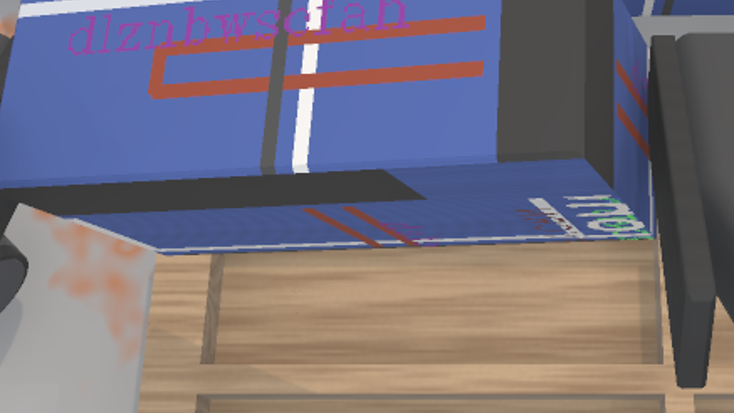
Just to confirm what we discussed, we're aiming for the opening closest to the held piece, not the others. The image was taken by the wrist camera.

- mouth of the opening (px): (434, 277)
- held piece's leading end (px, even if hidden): (405, 160)
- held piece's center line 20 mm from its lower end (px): (331, 106)
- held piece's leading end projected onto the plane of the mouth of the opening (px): (425, 220)
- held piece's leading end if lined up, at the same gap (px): (415, 227)

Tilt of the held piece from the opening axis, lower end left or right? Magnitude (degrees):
15.8 deg right

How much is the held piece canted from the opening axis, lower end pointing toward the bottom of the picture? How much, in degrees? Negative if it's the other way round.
-0.2

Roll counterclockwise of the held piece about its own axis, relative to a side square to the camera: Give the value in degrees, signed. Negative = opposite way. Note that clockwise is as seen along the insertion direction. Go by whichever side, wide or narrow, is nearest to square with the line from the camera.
35.3

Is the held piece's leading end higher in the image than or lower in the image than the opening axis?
higher

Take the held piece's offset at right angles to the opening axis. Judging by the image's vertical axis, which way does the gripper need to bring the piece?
Down

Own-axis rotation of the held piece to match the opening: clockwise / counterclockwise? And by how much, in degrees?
1.4 deg counterclockwise

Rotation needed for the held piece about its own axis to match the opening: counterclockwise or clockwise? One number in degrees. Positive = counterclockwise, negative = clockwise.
1.4

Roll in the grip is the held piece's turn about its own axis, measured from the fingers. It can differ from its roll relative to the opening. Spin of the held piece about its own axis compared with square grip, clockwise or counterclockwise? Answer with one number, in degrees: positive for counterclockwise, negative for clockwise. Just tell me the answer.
-1.4
